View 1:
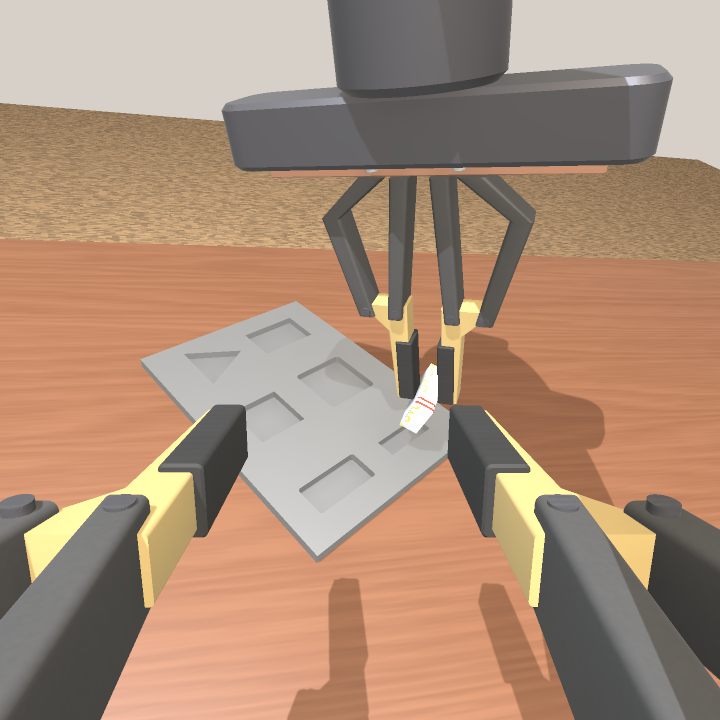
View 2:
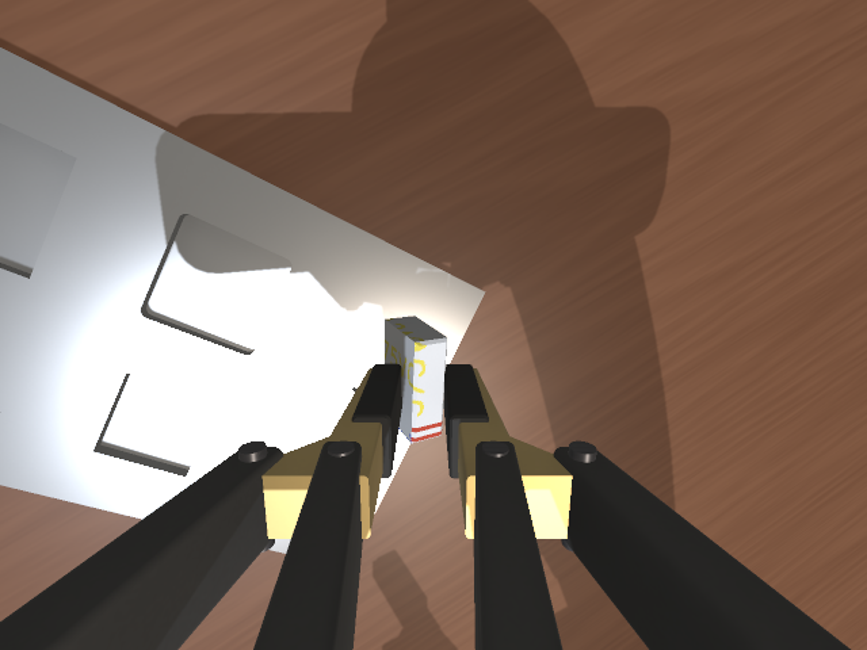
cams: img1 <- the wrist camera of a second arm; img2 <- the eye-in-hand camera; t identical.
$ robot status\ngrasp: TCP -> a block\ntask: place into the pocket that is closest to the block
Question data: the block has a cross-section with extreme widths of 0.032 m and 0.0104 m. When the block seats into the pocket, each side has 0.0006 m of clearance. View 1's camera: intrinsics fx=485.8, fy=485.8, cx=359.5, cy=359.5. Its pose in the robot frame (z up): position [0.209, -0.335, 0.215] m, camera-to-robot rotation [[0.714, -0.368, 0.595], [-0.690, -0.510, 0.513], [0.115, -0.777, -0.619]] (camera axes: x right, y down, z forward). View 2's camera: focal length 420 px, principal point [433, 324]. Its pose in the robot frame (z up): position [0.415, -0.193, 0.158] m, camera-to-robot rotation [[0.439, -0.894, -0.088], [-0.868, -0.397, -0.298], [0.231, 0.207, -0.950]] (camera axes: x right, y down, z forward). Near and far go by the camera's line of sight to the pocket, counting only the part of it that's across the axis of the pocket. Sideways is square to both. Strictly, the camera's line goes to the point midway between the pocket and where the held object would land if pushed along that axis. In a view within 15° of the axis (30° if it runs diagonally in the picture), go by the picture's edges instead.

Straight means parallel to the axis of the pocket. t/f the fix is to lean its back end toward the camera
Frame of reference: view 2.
true
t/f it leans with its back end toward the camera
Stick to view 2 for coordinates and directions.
false
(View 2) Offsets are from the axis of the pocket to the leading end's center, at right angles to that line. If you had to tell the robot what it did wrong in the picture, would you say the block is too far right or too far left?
I'd say it's too far right.
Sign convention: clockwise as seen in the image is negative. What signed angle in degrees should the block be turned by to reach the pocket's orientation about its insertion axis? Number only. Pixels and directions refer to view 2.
-27
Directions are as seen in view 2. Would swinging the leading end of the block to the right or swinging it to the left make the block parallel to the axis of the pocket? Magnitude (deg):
Right, 11 degrees
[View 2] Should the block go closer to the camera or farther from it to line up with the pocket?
Farther
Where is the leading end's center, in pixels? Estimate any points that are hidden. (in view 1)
[415, 409]
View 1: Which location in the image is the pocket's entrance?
[404, 435]
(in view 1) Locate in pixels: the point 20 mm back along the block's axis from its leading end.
[430, 389]
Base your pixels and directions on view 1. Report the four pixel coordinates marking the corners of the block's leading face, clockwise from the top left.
[416, 387], [428, 394], [414, 432], [400, 425]
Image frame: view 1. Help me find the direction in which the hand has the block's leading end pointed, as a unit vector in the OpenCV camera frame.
[-0.32, 0.60, 0.74]
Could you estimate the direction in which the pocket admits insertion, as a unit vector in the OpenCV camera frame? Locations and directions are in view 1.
[-0.11, 0.78, 0.62]
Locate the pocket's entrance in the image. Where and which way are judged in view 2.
[384, 356]
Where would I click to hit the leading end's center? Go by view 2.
[397, 362]
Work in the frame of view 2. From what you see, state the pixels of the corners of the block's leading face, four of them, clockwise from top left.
[386, 320], [410, 317], [408, 400], [385, 405]
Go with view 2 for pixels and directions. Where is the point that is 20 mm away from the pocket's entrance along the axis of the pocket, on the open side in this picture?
[391, 373]
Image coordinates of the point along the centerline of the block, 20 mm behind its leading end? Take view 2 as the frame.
[425, 388]
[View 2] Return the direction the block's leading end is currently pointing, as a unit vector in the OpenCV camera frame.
[-0.48, -0.31, 0.82]
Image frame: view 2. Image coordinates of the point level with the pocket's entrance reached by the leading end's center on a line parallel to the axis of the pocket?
[390, 347]
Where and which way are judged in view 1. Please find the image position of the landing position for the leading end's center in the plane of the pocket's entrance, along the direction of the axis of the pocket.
[409, 432]
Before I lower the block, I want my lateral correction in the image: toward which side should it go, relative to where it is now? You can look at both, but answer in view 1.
The left.
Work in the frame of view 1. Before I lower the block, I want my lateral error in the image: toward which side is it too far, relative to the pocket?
The right.
